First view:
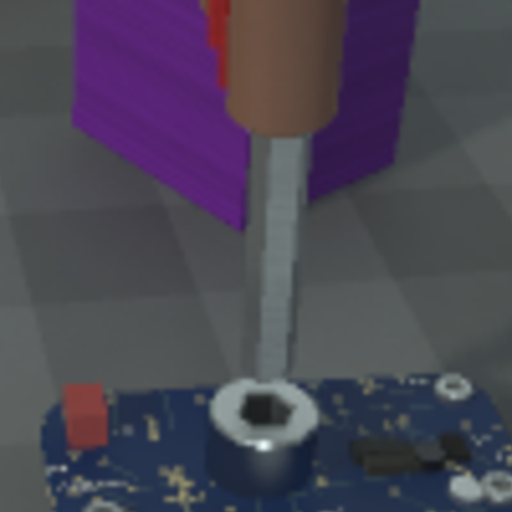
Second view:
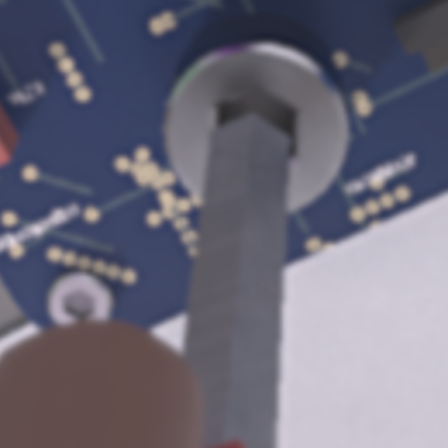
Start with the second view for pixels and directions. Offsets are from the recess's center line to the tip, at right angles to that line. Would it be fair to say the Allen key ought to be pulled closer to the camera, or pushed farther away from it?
pushed

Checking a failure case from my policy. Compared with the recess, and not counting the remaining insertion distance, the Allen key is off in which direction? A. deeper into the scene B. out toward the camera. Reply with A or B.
B

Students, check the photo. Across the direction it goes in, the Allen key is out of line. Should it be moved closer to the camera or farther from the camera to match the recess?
Farther

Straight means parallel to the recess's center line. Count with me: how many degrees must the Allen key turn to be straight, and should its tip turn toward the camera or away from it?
6 degrees, away from the camera.
